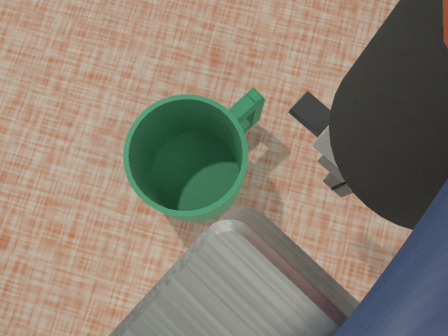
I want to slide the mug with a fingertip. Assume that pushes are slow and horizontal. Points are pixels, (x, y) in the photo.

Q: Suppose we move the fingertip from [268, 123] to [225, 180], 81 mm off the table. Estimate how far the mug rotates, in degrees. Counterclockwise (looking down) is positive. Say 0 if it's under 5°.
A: -32
